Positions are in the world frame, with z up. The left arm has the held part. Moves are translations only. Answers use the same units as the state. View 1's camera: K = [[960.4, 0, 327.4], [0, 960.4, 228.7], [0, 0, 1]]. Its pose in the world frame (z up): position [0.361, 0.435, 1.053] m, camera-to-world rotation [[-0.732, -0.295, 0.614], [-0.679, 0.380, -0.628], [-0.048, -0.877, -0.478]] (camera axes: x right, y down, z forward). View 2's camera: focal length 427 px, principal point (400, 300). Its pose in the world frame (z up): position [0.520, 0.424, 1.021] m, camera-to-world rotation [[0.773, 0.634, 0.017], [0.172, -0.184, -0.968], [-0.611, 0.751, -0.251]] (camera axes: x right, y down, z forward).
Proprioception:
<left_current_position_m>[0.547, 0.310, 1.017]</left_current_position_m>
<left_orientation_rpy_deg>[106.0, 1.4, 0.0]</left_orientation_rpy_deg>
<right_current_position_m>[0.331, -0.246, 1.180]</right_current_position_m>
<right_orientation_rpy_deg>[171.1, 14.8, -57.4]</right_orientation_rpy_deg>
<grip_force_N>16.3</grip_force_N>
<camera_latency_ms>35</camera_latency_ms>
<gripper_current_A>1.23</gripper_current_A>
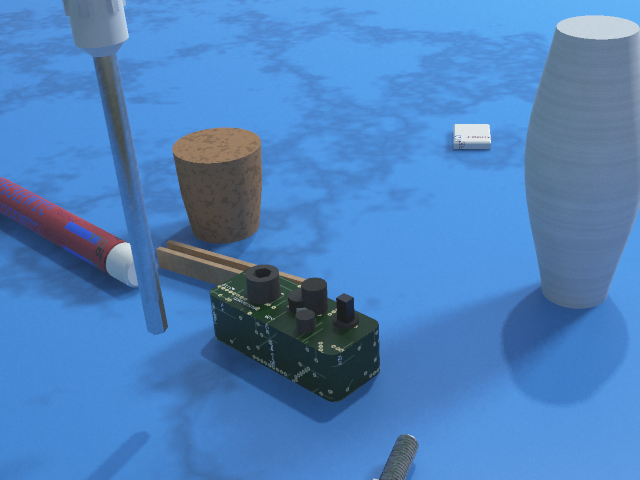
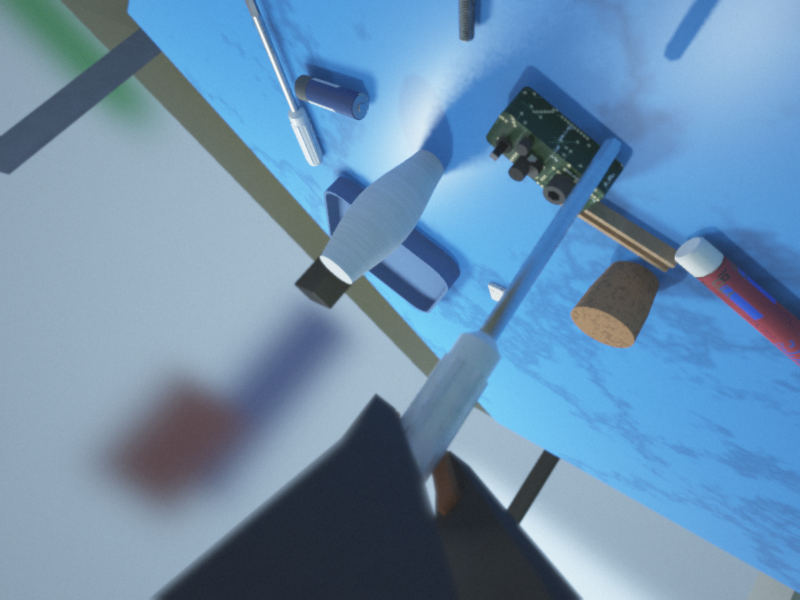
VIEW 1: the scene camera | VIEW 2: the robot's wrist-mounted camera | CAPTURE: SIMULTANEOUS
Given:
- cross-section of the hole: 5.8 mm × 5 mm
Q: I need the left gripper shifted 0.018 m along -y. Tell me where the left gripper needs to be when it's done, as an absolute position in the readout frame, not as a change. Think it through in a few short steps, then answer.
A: Now at [0.547, 0.310, 1.017]
Move by [0.000, -0.018, 0.000]
x: 0.547 + 0.000 = 0.547
y: 0.310 - 0.018 = 0.292
z: 1.017 + 0.000 = 1.017
Final answer: [0.547, 0.292, 1.017]
